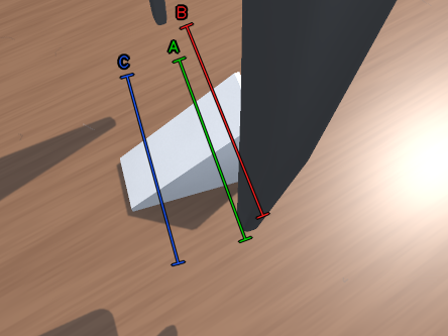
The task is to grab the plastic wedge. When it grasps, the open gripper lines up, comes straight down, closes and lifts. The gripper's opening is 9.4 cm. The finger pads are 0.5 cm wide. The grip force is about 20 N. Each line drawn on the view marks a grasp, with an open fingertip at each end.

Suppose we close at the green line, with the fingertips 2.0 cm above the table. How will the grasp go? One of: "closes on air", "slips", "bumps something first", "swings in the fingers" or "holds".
holds
